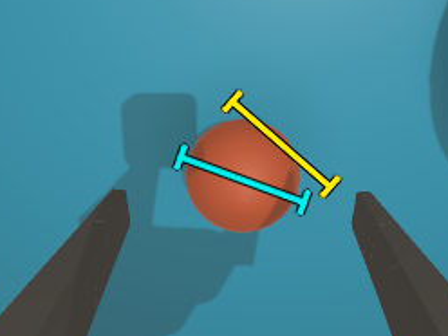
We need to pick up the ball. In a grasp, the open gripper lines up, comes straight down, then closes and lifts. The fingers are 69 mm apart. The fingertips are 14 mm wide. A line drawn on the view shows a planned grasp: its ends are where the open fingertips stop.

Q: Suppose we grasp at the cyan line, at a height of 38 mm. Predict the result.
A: It's held firmly, and lifts cleanly.
